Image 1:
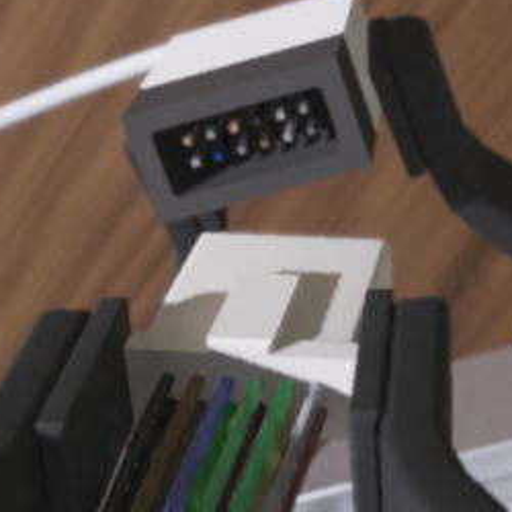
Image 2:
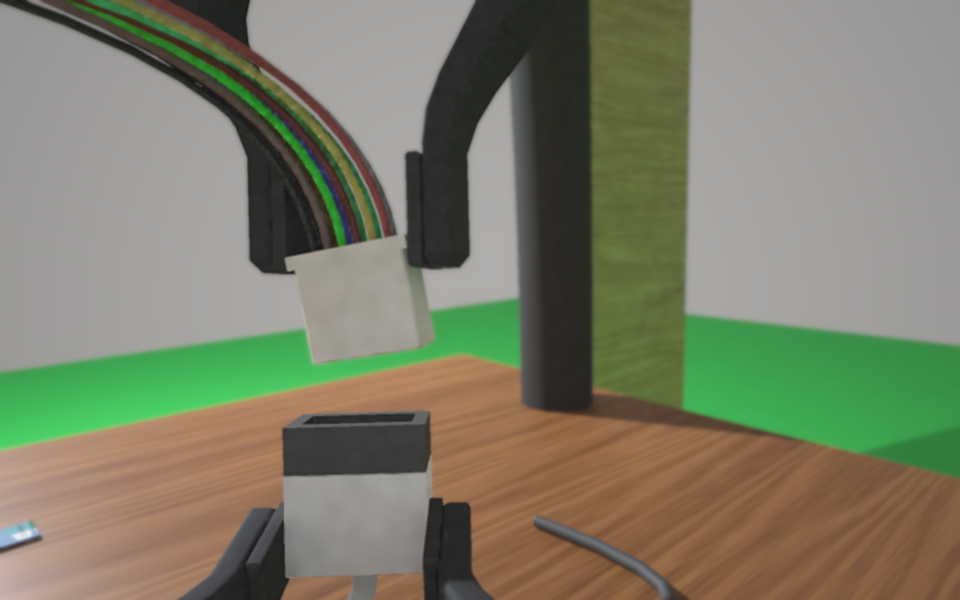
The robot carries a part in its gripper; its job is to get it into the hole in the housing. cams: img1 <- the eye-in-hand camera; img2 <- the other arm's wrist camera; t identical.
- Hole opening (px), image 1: (246, 142)
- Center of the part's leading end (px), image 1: (297, 269)
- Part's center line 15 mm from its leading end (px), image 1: (250, 379)
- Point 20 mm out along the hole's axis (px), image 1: (207, 242)
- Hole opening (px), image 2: (360, 418)
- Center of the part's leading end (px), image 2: (374, 352)
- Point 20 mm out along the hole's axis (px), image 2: (357, 301)
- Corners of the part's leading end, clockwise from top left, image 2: (311, 365), (334, 356), (436, 340), (421, 348)
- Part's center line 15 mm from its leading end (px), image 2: (356, 257)
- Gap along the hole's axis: 12 mm
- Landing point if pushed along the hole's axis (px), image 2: (376, 428)
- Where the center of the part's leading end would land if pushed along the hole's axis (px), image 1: (312, 208)
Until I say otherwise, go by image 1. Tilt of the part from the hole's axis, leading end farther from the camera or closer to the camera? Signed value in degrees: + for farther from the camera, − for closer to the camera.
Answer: -8
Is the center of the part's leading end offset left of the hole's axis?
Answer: No
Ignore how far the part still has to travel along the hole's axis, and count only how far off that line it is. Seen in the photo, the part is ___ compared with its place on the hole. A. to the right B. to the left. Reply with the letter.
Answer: A
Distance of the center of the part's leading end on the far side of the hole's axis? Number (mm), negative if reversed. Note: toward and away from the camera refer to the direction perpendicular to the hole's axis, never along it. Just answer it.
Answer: 5
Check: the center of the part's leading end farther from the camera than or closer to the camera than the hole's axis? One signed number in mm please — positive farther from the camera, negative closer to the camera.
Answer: 5
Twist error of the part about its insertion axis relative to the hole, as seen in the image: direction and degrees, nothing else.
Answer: clockwise 15°
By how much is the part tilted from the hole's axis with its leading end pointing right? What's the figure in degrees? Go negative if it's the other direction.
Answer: 5
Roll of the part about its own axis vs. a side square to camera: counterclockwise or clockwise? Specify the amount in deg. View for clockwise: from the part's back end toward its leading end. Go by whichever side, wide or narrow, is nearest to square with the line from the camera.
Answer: Counterclockwise, 24°
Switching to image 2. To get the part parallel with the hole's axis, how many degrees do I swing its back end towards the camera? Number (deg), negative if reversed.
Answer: -2
